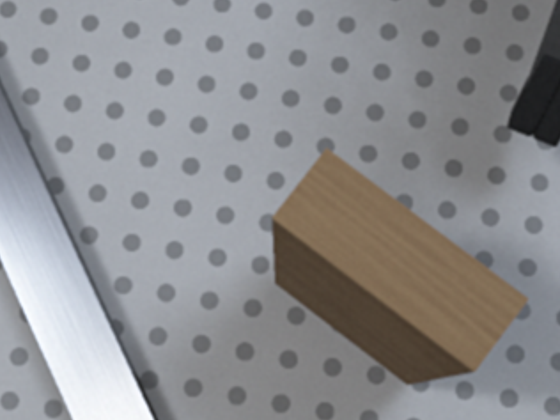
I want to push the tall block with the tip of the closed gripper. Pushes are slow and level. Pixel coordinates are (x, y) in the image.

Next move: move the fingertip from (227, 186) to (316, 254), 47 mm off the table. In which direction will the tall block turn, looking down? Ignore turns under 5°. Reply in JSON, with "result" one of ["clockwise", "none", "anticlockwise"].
{"result": "none"}
